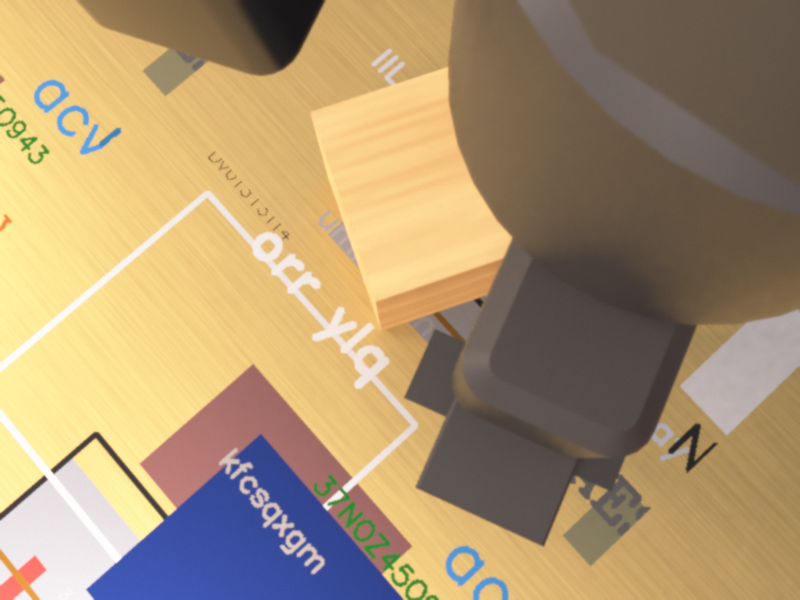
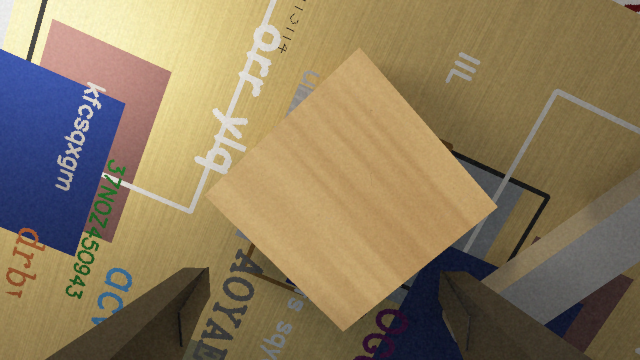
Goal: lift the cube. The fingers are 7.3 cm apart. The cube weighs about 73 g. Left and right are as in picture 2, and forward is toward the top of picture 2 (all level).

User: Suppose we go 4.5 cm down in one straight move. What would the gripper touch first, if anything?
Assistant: The table
